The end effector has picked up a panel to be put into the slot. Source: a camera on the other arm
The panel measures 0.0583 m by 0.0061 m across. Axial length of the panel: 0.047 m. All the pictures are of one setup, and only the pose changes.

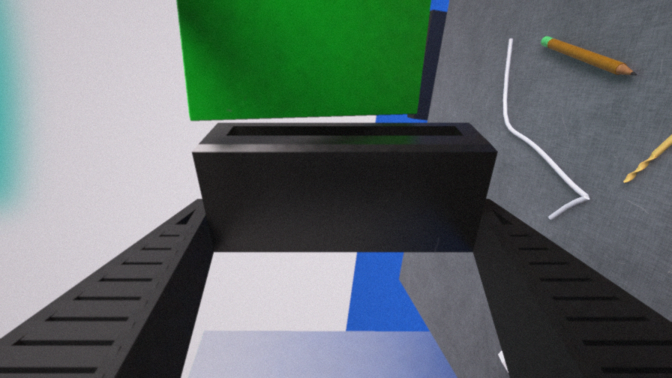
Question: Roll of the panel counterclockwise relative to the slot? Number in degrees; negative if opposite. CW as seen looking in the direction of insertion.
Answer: 24
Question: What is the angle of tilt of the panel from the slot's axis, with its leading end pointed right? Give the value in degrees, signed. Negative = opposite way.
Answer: -3
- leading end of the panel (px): x=314, y=115
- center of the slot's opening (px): x=344, y=130
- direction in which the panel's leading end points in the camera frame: [-0.04, 0.93, 0.36]

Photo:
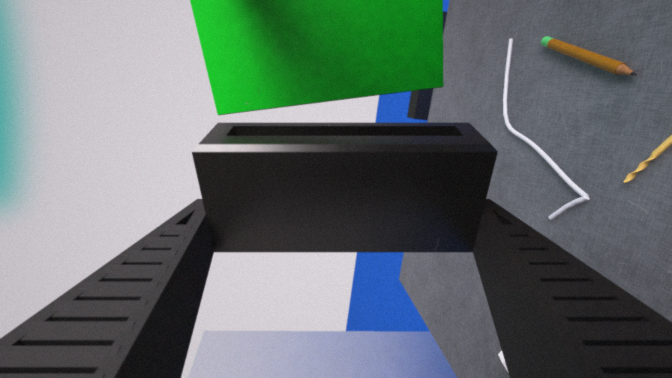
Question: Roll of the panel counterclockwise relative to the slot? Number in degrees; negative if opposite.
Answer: 1
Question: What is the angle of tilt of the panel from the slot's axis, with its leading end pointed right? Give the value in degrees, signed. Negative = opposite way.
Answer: 7
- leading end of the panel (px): x=329, y=100
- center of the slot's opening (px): x=344, y=130
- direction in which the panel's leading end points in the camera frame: [0.12, 0.93, 0.36]
